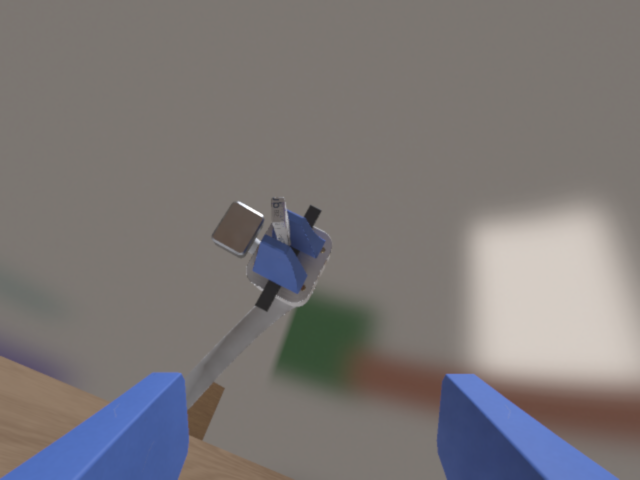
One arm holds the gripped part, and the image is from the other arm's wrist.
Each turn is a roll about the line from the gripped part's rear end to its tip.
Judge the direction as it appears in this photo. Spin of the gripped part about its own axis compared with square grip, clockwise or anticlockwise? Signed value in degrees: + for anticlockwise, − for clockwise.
31
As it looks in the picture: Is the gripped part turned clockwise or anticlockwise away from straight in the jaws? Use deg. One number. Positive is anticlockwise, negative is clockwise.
31
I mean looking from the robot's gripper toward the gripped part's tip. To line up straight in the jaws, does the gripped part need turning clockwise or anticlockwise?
Anticlockwise
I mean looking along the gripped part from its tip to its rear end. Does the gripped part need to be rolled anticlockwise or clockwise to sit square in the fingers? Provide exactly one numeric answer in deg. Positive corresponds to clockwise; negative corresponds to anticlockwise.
31
